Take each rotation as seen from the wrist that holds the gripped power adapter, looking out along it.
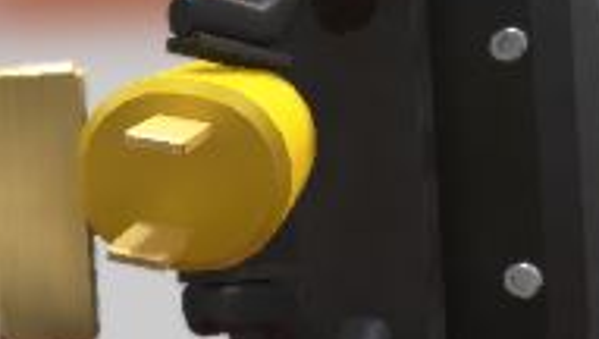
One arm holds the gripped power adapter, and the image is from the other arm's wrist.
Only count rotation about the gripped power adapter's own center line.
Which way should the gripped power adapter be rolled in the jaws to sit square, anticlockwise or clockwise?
Clockwise
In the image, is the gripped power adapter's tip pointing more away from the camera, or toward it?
Toward
